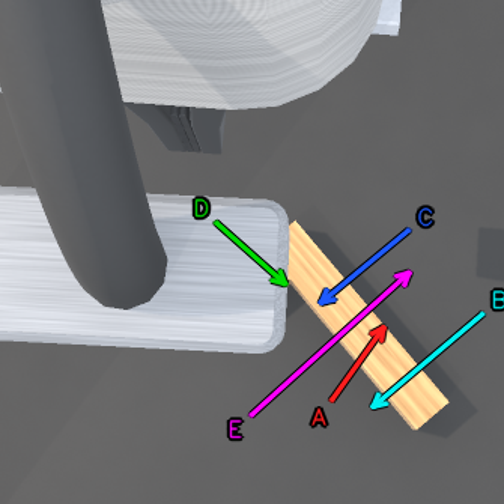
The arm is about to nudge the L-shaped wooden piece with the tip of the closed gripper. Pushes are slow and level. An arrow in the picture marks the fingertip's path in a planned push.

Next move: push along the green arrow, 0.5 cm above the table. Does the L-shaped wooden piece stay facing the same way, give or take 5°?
Yes.
